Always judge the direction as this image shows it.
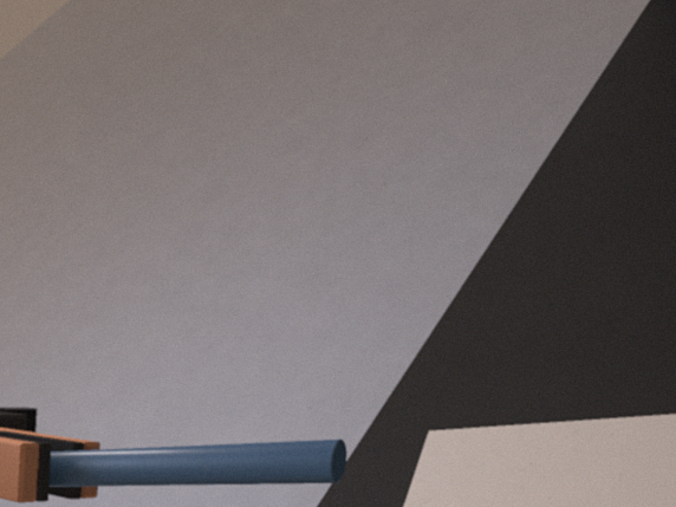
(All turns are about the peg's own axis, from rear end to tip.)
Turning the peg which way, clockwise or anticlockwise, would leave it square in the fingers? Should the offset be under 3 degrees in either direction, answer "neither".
anticlockwise
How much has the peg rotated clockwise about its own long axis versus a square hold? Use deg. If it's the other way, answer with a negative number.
20
